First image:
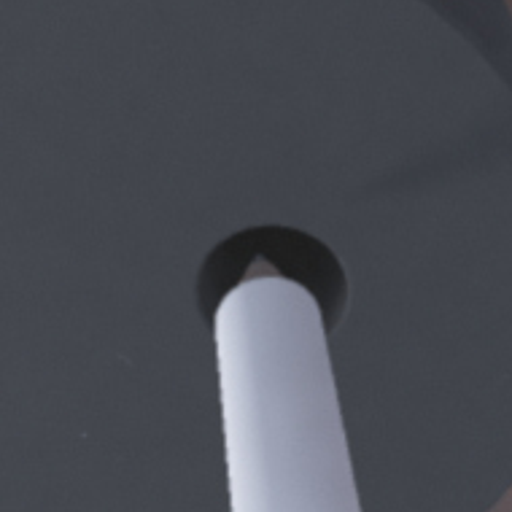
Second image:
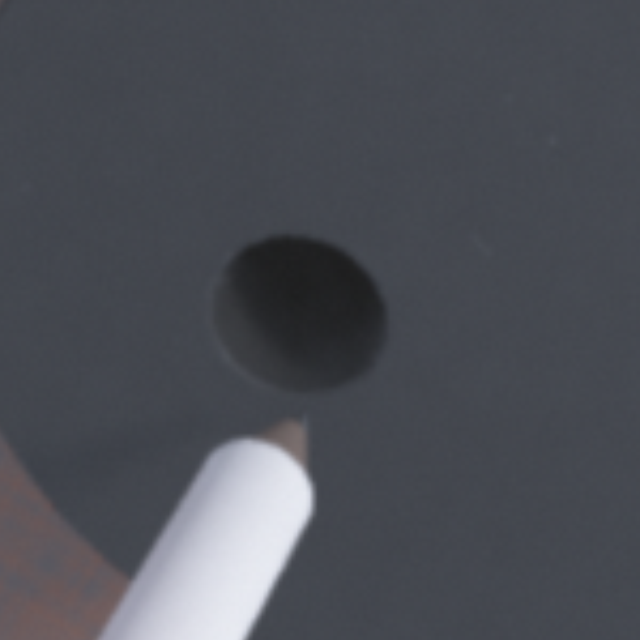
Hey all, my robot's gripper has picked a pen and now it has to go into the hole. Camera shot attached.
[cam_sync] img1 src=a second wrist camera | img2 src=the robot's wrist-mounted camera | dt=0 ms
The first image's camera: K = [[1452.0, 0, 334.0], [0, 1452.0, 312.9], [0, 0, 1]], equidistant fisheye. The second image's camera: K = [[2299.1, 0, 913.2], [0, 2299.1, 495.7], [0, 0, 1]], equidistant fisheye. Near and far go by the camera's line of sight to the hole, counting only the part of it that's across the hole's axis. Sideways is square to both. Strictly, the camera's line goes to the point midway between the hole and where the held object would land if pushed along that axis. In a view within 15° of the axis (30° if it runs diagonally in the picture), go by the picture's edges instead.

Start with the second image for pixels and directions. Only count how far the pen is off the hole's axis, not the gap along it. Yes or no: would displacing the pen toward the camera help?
Yes

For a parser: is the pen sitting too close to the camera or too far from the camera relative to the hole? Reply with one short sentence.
It is too far from the camera.

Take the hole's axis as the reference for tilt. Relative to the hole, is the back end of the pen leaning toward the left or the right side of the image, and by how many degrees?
Toward the left side, 6 degrees

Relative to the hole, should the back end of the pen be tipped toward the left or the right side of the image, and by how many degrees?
Toward the right side, 6 degrees

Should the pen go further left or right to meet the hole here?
left
